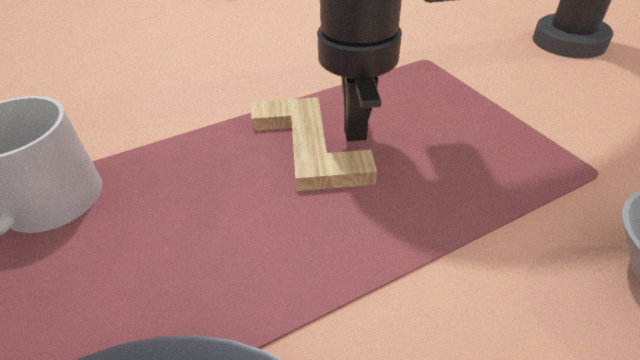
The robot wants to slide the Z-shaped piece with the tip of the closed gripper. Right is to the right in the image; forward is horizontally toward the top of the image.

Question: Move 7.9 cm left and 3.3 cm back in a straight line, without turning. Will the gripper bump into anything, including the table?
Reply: Yes
